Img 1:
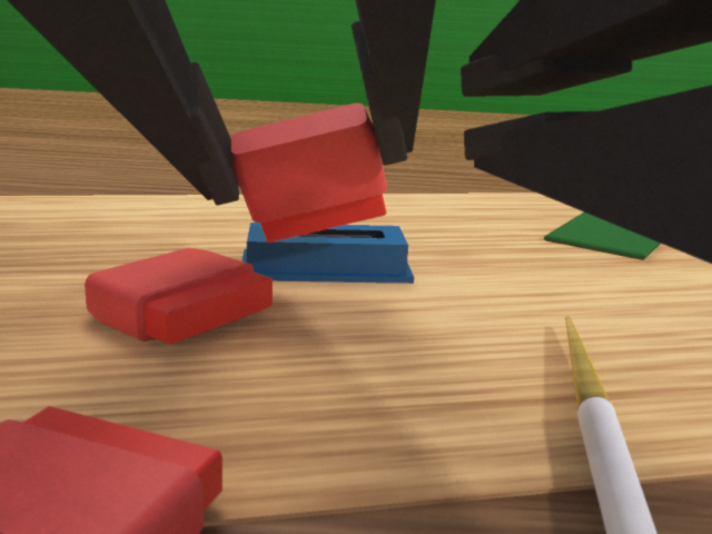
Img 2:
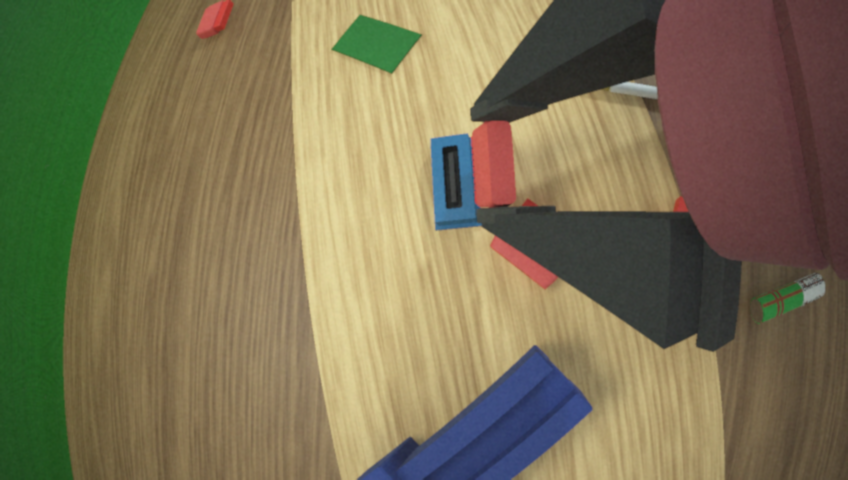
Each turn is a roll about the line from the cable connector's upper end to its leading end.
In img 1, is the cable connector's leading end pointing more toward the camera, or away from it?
Away
